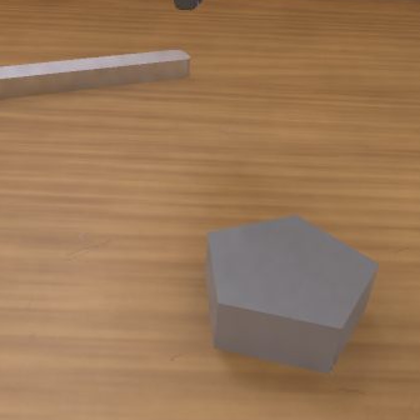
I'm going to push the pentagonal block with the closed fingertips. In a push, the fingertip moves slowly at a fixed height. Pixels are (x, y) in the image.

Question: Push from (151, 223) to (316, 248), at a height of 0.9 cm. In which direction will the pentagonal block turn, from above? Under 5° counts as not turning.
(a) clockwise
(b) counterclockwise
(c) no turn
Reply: a
